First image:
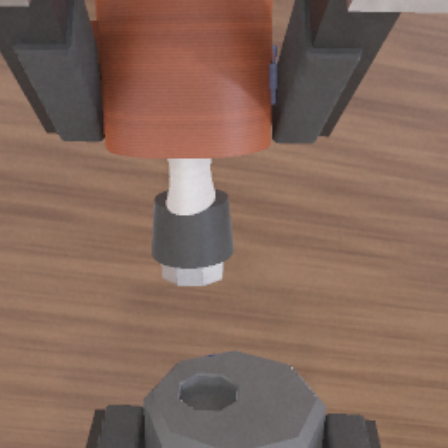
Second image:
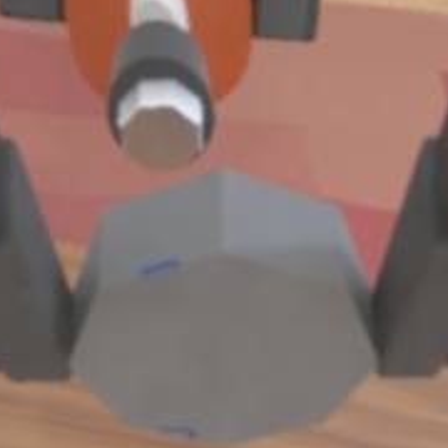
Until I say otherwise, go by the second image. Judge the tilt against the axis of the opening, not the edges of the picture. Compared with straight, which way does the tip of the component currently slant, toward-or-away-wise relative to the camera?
Toward the camera

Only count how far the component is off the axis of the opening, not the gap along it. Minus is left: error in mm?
-3.5 mm

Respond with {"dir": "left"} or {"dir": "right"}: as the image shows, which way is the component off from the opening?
{"dir": "left"}

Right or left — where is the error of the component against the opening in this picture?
Left
